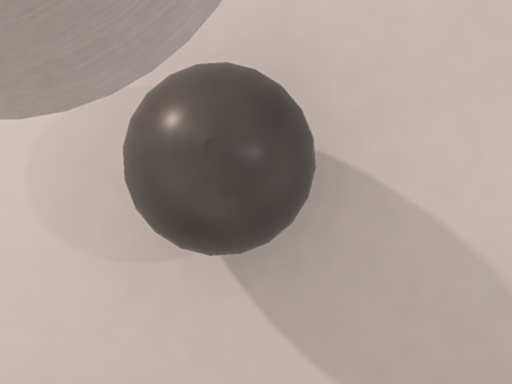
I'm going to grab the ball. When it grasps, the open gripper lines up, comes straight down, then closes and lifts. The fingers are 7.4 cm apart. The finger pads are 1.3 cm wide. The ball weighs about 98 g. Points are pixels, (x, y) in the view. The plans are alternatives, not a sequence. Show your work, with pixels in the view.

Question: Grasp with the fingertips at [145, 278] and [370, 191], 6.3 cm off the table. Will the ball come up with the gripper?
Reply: Way in: clear.
Between the pads: nothing. They close 0.5 cm short of it.
Answer: No

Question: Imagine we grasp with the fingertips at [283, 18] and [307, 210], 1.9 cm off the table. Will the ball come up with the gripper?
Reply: Way in: a finger hits the ball at [295, 210].
Answer: No
